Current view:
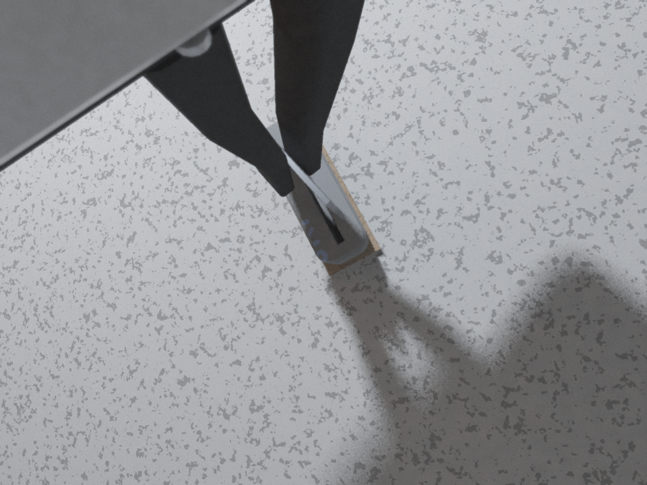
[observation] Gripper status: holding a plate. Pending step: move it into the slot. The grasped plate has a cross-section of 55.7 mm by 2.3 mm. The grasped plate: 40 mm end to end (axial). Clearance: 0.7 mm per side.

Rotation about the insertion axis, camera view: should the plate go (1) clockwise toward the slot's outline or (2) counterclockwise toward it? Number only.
1
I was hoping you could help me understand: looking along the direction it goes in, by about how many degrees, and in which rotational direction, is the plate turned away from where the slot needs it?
14° counterclockwise
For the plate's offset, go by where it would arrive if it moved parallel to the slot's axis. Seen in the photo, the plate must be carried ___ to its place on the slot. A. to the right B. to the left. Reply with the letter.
A
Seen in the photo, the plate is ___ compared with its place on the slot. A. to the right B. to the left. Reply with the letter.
B
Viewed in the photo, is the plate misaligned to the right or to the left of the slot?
Left
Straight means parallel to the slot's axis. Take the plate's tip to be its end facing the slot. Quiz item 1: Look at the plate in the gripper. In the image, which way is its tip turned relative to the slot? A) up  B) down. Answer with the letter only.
A
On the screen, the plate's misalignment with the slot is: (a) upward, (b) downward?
(a) upward
